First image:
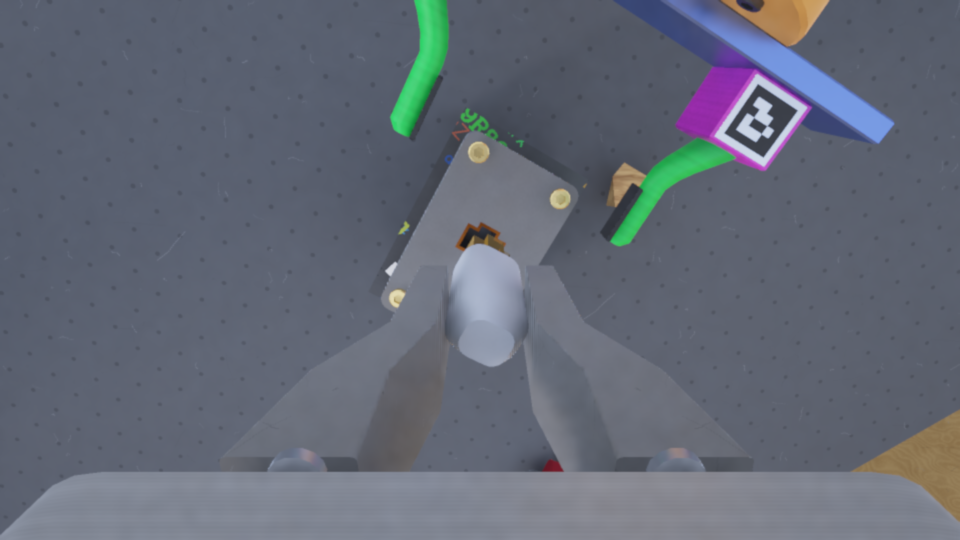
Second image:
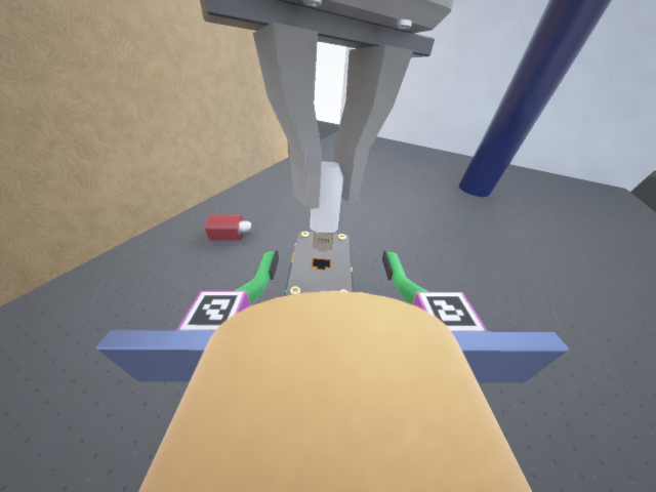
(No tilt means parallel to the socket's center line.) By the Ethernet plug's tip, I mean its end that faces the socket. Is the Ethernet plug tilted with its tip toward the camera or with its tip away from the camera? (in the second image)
It's tilted 6° with its tip toward the camera.
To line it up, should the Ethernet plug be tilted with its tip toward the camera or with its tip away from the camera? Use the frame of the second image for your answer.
Tilt it 6° with its tip away from the camera.
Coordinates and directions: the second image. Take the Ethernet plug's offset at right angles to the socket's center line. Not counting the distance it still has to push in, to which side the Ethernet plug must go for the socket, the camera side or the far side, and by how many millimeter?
To the far side, 2.2 mm.
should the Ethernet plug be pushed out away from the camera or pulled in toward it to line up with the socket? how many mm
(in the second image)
pushed out away from the camera, 2.2 mm
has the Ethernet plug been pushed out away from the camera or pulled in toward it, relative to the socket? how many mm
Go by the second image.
pulled in toward the camera, 2.2 mm
